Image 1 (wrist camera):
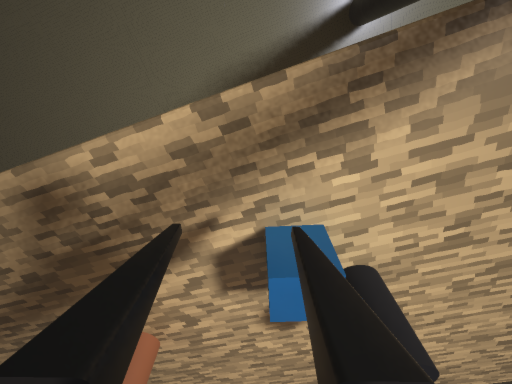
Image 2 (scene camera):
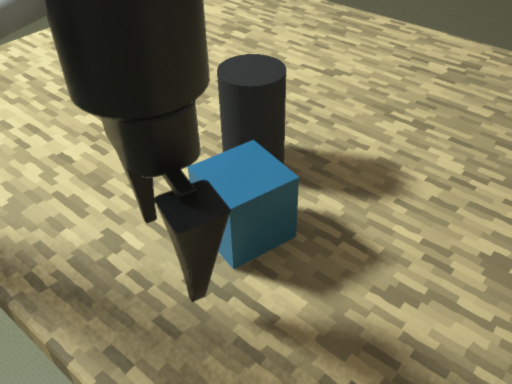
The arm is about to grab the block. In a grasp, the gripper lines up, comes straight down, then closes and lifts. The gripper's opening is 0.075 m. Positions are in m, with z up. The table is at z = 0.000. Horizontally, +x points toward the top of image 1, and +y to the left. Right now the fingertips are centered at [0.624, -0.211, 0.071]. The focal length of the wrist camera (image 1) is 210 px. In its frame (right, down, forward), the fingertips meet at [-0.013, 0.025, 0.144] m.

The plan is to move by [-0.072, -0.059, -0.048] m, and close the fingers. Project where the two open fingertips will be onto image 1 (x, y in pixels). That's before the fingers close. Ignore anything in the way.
[263, 252] and [334, 253]

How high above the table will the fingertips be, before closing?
0.024 m

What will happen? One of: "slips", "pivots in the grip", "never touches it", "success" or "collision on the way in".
success

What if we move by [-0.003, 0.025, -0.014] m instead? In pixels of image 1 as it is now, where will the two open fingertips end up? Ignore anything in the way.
[154, 218] and [254, 221]

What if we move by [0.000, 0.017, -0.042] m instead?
[176, 195] and [264, 198]

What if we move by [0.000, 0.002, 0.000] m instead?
[178, 227] and [288, 230]

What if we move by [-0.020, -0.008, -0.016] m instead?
[201, 234] and [295, 236]

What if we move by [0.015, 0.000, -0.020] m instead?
[186, 193] and [289, 196]

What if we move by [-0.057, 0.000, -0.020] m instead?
[199, 262] and [282, 264]

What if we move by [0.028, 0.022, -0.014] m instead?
[147, 181] and [259, 184]

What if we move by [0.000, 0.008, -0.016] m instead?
[177, 214] and [278, 216]
